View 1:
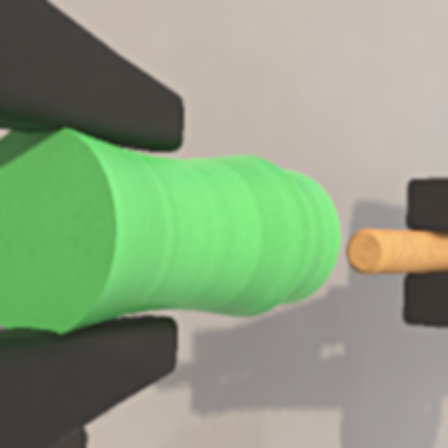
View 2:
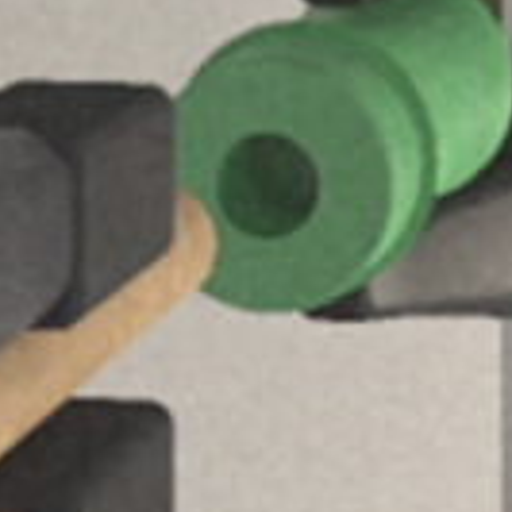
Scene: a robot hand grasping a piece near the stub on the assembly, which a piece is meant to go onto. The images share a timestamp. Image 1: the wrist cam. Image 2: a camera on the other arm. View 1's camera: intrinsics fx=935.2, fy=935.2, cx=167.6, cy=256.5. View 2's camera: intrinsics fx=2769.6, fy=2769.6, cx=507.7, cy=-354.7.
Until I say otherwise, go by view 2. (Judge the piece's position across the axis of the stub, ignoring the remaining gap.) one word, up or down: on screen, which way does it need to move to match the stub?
up
